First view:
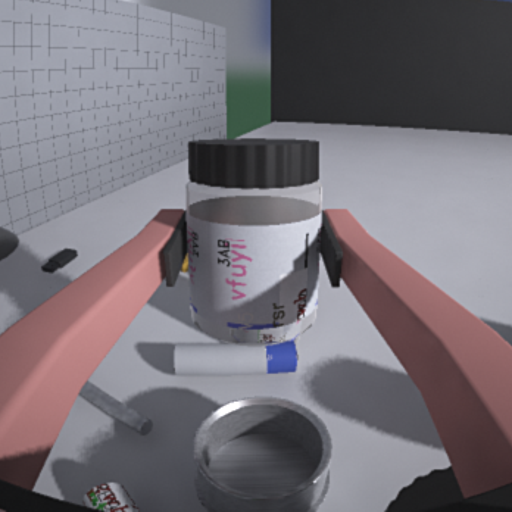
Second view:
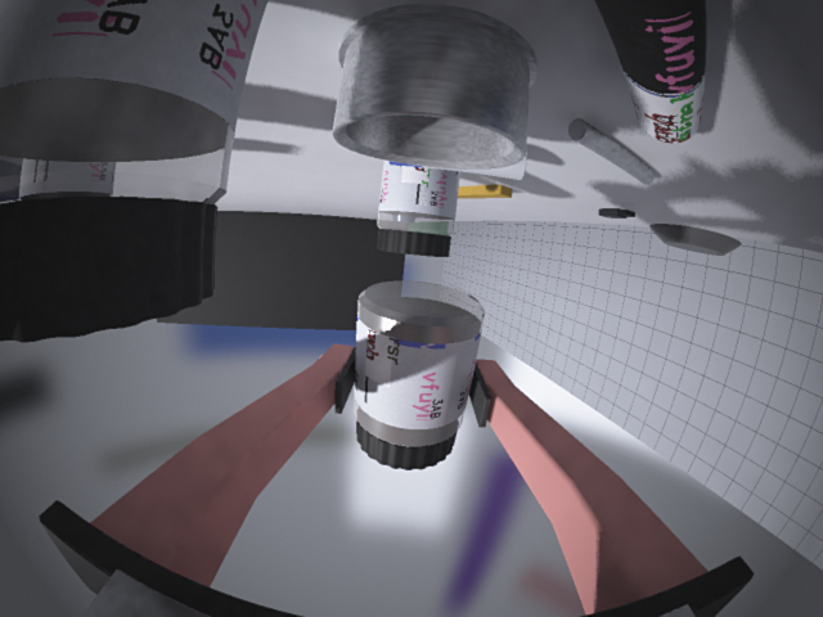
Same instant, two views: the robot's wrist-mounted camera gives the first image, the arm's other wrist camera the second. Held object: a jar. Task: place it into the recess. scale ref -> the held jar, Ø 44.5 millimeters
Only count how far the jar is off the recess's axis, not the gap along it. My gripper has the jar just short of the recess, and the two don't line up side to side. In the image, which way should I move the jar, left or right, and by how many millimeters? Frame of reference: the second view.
Left, 3 mm
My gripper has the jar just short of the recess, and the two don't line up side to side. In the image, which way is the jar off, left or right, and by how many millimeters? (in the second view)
Right, 3 mm
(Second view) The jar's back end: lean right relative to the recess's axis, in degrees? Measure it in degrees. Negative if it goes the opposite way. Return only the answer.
0
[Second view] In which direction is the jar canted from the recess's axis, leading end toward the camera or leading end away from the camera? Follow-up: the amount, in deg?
Toward, 7°
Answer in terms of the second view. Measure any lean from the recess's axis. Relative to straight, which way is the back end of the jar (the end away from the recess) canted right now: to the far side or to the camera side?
Far side
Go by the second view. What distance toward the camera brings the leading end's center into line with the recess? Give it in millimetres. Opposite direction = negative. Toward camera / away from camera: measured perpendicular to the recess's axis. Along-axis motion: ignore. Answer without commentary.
24
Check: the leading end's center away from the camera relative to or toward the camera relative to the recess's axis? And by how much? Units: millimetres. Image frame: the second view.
Away, 24 mm
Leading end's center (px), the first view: (253,316)
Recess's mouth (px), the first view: (262,443)
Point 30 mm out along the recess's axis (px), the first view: (263,392)
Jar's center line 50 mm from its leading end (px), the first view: (253,179)
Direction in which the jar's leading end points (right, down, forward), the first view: [0.00, 1.00, 0.09]
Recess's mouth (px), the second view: (428,147)
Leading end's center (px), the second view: (422,296)
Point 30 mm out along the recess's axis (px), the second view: (417,255)
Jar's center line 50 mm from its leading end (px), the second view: (408,412)
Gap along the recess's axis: 45 mm
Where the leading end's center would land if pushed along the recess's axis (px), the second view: (437,166)
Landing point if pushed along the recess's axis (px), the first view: (253,399)
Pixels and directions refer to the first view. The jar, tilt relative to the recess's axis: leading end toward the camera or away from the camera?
Toward
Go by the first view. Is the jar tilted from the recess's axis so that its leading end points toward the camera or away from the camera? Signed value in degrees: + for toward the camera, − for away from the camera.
7
